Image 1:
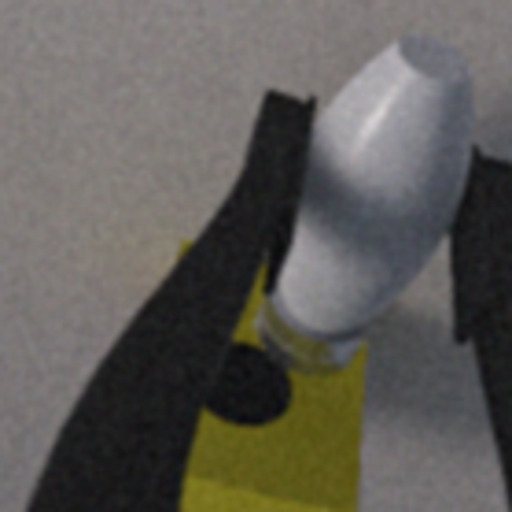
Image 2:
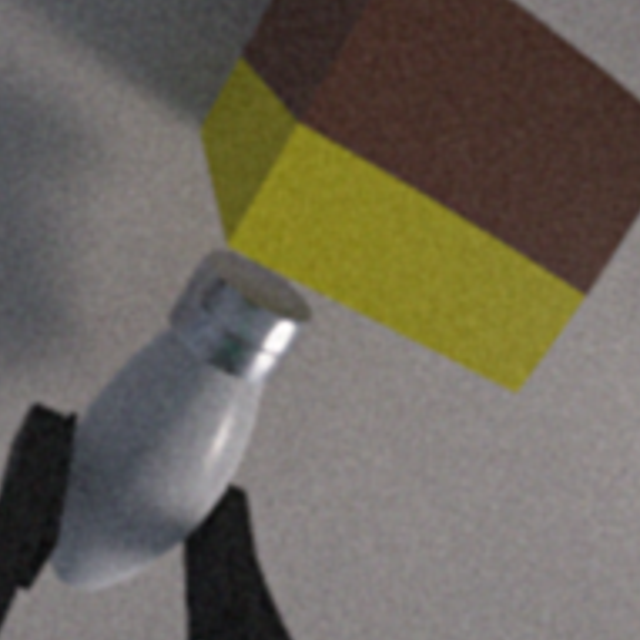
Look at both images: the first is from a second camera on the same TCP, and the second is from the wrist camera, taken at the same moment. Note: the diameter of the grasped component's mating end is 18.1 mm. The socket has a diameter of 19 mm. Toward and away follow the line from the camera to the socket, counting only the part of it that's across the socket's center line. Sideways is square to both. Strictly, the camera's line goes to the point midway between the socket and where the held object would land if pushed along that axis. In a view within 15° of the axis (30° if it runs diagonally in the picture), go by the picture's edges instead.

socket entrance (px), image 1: (241, 382)
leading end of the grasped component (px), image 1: (305, 336)
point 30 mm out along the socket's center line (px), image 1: (286, 276)
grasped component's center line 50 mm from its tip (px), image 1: (406, 120)
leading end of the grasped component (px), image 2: (260, 283)
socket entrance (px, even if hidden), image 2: (359, 261)
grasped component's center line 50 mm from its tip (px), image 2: (104, 527)
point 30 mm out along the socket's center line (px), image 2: (245, 432)
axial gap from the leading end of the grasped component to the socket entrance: 10.6 mm
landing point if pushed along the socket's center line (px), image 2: (300, 219)
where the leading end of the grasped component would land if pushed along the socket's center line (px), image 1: (289, 370)

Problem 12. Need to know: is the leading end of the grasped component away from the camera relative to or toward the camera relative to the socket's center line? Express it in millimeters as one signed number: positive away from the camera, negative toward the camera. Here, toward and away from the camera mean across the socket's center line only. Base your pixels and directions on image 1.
7.2

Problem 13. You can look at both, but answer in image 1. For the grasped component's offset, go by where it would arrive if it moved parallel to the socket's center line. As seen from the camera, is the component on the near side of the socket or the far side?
far

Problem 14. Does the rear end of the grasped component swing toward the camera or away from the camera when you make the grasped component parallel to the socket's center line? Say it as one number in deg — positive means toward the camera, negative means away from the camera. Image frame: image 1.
0

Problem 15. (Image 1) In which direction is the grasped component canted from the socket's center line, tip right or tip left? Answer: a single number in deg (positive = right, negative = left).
0

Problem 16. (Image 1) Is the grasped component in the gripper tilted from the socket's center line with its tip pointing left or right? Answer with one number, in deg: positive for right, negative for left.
0

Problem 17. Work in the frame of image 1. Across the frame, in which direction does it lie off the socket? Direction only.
right

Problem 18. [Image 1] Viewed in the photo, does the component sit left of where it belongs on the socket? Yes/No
No
